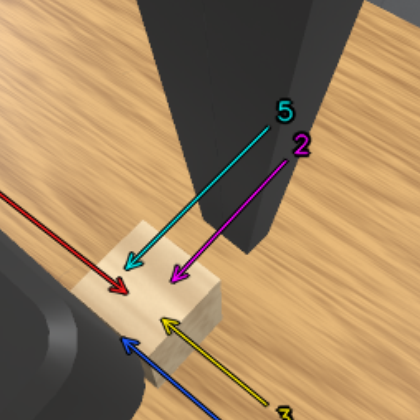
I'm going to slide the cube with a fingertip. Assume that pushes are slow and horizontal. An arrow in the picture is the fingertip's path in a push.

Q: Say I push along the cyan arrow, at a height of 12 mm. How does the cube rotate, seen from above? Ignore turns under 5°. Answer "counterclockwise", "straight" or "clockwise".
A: counterclockwise
